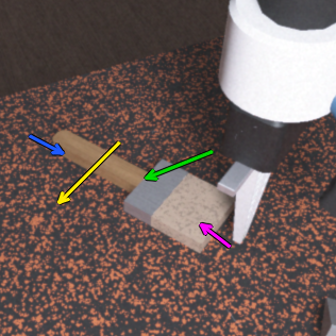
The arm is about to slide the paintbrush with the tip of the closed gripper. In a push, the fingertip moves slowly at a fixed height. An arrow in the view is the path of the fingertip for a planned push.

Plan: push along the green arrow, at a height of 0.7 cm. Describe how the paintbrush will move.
It slides, and turns counterclockwise by about 10° (seen from above).
